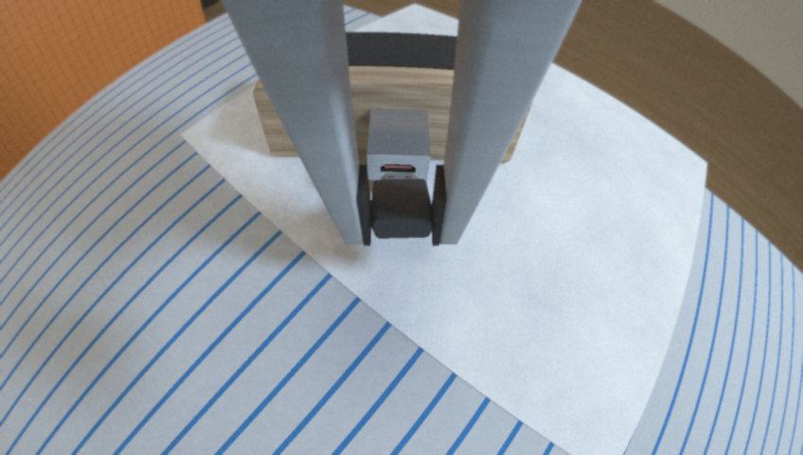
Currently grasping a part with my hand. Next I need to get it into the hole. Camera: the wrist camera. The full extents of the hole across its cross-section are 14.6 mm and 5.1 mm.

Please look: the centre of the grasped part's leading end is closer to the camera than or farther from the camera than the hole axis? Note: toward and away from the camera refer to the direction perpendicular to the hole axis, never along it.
Closer
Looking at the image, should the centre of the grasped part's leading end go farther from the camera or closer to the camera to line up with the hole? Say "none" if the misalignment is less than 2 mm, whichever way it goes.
Farther
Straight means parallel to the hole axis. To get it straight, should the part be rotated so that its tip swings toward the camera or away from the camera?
Toward the camera
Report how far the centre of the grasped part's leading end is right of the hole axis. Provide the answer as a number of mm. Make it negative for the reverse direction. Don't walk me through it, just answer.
+0.4
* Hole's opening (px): [398, 168]
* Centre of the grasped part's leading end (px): [399, 178]
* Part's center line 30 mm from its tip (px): [401, 216]
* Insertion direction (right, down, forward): [0.00, -0.84, 0.54]
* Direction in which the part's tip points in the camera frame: [-0.03, -0.51, 0.86]
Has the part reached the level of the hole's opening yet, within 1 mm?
No
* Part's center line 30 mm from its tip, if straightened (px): [398, 246]
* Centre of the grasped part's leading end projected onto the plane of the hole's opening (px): [399, 160]
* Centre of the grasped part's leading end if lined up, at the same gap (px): [398, 185]
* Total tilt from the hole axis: 27°
